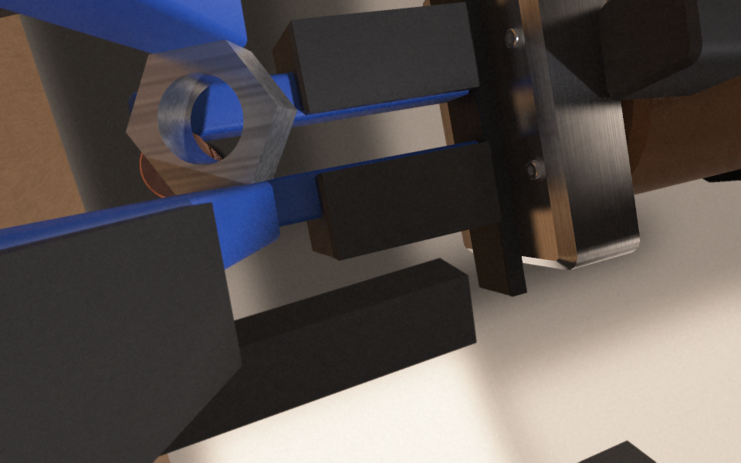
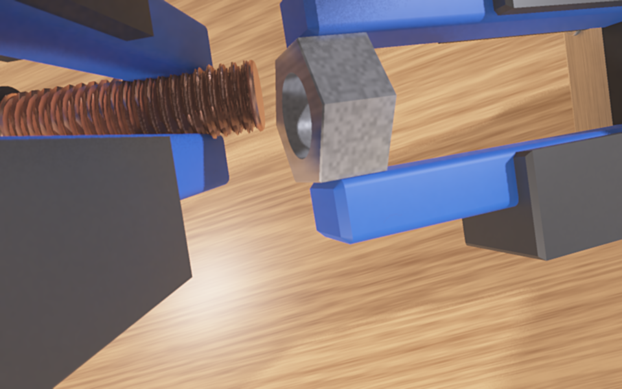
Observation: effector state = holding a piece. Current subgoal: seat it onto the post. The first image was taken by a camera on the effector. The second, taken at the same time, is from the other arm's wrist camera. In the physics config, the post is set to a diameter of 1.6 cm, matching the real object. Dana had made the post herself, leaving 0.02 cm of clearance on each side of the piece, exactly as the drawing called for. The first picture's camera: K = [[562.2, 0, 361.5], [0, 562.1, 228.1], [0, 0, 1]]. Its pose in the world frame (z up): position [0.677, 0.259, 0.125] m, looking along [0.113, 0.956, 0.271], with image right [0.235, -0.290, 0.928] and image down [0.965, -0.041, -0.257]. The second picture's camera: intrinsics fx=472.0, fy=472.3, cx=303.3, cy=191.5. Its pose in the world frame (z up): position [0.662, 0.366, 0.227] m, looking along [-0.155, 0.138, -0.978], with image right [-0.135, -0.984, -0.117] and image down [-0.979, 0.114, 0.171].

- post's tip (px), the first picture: (176, 165)
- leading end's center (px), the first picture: (228, 122)
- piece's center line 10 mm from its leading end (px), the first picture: (208, 120)
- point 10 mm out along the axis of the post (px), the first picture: (170, 163)
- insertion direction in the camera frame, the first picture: [-0.19, -0.07, 0.98]
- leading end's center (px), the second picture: (295, 116)
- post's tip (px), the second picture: (259, 95)
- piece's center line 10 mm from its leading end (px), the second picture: (343, 110)
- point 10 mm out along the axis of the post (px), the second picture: (305, 89)
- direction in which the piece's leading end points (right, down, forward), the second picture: [-0.93, 0.18, -0.31]
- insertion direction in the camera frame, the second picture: [-0.99, 0.13, 0.03]
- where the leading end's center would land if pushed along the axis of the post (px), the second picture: (256, 122)
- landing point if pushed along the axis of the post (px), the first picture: (230, 126)
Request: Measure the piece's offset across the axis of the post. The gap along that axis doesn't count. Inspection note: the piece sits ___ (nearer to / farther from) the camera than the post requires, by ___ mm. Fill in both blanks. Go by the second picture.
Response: Nearer to, 13 mm
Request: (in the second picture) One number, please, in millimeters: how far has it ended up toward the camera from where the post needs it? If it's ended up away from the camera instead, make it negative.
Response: +13 mm
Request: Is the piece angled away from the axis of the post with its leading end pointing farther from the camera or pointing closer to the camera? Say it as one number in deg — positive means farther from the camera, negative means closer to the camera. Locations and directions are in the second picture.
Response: -20
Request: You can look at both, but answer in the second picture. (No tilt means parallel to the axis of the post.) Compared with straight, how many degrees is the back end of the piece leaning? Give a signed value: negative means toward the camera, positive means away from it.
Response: +20°
